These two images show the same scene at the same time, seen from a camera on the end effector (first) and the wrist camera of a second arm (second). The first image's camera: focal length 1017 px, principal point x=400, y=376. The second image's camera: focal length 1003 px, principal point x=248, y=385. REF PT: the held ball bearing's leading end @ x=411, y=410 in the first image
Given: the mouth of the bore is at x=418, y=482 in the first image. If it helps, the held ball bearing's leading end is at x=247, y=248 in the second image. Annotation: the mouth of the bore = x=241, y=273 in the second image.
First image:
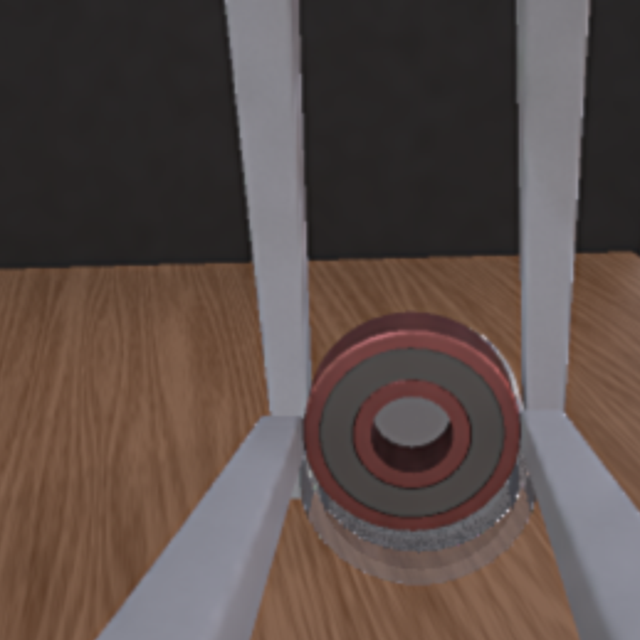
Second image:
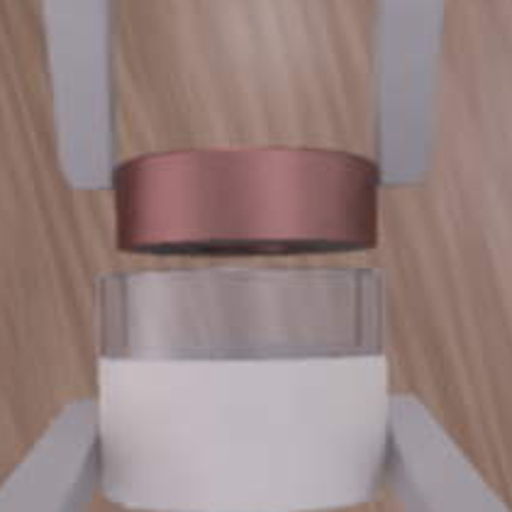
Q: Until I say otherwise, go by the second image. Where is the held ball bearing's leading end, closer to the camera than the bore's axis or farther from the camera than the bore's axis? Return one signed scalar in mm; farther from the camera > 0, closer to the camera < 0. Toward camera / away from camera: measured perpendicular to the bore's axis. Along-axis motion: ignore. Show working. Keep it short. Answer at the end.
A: The second image: leading end at x=247, y=248, bore at x=241, y=273
The first image: leading end at x=411, y=410, bore at x=418, y=482
Let g be the gap along the axis, d the offset away from the second image's camera, and s the offset to the right in the second image
s ≈ 0.6 mm
In the second image it looks 2.5 mm out along the axis: 1.0 g - 0.04 d = 2.5
In the first image it looks -9.0 mm out along the axis: 0.44 g + 0.9 d + 0.01 s = -9.0
Solving: g = 2.1 mm, d = -11.0 mm
=> -11.0
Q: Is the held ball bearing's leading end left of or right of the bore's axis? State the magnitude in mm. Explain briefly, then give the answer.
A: Leading end at x=247, y=248, bore at x=241, y=273
Gap along the axis ≈ 2.0 mm
Pushed straight in, it lands at x=247, y=268
Its miss has a component of 6.1 px right
Scale that way ≈ 9.52 px/mm
Offset = 6.1 / 9.52 = 0.6 mm
=> 0.6 mm right
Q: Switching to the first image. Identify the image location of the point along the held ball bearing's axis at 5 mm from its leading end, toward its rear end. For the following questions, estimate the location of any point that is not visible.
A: x=411, y=425
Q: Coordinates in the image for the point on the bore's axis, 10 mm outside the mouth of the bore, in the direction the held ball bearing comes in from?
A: x=419, y=518
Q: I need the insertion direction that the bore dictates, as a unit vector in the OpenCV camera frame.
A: [0.01, -0.34, 0.94]
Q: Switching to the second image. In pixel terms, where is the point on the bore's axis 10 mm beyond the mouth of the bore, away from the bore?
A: x=240, y=182
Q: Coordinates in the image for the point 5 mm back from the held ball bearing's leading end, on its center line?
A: x=246, y=198
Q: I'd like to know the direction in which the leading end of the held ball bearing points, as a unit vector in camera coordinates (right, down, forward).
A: [0.01, 1.00, 0.07]
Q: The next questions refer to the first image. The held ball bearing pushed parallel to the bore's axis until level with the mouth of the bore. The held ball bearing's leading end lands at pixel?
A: x=411, y=404
